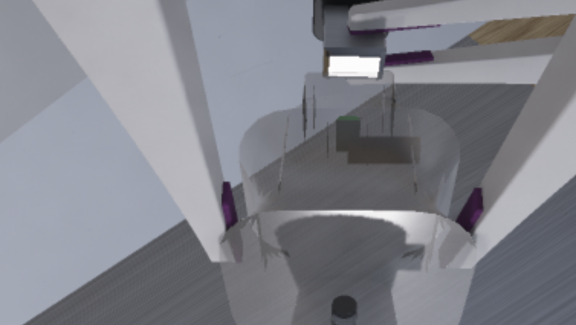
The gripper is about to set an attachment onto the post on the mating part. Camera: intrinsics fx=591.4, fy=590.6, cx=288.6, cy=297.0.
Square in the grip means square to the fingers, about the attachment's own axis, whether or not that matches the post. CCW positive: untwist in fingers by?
-4°
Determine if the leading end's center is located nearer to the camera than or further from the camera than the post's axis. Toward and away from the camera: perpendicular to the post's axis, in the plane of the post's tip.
nearer
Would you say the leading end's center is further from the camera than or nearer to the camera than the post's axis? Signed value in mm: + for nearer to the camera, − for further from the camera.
2.0
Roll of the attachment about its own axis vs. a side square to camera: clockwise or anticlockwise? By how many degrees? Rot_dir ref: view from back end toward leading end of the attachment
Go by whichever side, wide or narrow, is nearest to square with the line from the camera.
0°
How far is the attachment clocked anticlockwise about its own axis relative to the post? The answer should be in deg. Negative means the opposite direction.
4
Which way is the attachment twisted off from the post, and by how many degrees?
Counterclockwise, 4°
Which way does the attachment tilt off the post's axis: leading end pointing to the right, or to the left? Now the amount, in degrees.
2° right
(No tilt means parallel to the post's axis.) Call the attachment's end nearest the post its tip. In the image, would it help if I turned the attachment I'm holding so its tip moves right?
No
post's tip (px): (353, 67)
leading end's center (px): (348, 96)
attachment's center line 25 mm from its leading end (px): (347, 152)
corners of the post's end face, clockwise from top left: (326, 52), (384, 54), (380, 80), (324, 79)
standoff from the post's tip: 18.1 mm
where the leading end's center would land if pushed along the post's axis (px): (347, 61)
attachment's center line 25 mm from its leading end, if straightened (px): (350, 154)
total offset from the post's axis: 2.7 mm
